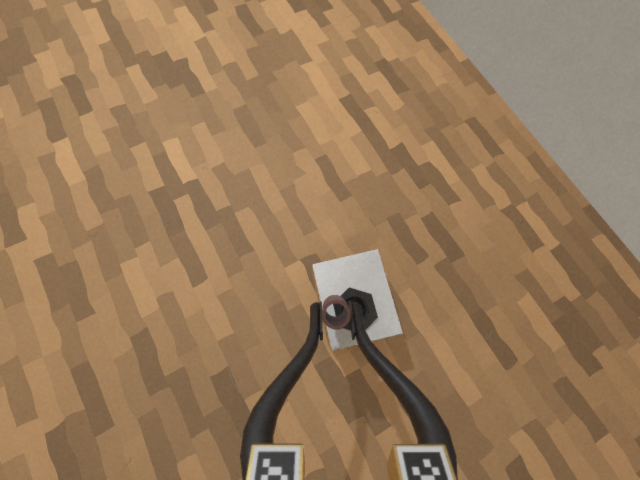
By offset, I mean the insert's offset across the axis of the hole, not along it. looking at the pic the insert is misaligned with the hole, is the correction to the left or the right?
to the right
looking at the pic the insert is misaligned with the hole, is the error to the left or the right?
to the left
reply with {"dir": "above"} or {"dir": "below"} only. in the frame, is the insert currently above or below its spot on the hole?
{"dir": "above"}
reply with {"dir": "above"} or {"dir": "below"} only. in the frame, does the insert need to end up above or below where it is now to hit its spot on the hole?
{"dir": "below"}
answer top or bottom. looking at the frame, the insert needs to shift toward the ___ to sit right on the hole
bottom
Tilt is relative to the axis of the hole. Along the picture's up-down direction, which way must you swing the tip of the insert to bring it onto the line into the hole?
Downward
